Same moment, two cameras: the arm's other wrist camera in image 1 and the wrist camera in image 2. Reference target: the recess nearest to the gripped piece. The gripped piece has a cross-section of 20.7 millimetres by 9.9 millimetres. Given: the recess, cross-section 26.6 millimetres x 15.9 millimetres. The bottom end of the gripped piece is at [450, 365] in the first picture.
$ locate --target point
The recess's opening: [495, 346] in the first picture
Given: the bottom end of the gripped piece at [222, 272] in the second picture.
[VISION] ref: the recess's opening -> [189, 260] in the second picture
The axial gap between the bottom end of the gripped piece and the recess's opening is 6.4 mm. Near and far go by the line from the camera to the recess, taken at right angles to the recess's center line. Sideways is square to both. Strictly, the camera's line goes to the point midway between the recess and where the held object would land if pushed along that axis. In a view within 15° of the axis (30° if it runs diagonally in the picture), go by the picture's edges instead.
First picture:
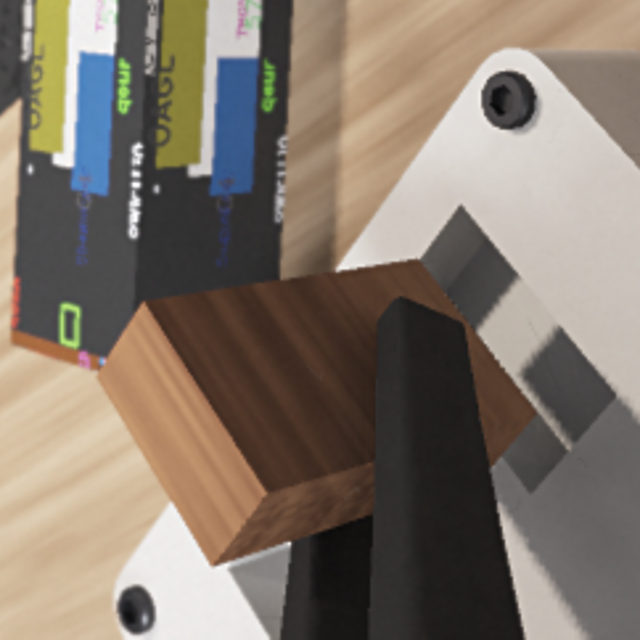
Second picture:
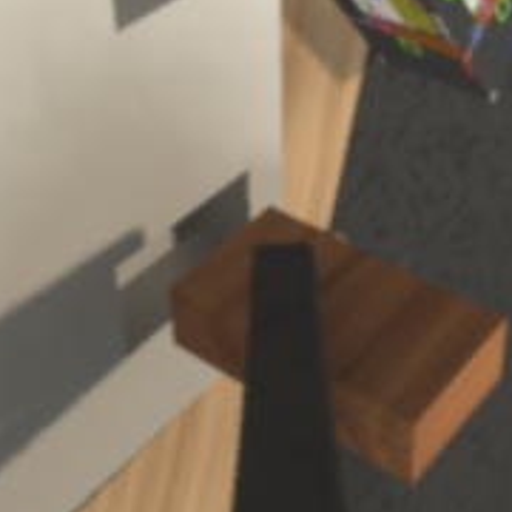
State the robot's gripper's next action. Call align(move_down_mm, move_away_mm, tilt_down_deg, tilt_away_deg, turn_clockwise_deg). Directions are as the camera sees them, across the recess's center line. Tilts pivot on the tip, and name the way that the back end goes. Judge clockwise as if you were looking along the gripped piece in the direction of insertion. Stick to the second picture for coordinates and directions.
align(0.8, 1.1, 0, 0, 0)

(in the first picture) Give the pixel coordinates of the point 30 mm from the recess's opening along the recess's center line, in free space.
[294, 393]

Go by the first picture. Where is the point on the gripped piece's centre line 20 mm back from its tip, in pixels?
[315, 397]

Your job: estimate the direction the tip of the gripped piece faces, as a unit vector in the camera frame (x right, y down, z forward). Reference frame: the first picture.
[0.66, 0.01, 0.75]

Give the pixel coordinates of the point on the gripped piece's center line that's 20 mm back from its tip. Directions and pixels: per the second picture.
[343, 337]

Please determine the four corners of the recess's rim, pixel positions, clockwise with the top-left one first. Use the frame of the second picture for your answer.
[115, 268], [248, 168], [251, 253], [125, 358]

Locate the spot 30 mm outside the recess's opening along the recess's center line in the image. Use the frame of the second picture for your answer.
[367, 357]

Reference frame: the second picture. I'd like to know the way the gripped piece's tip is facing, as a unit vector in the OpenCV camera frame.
[-0.79, -0.30, 0.53]

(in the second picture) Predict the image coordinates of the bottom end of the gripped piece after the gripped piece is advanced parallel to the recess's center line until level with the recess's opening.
[187, 253]

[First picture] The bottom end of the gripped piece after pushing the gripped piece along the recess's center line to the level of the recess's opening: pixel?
[488, 355]
